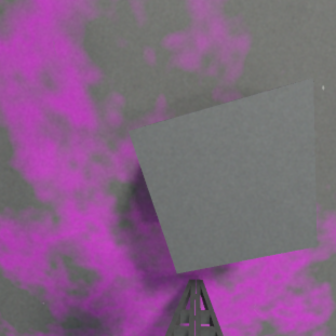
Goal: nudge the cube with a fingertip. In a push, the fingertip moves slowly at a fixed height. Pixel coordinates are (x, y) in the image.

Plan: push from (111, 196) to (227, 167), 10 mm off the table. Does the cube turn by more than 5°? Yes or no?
No
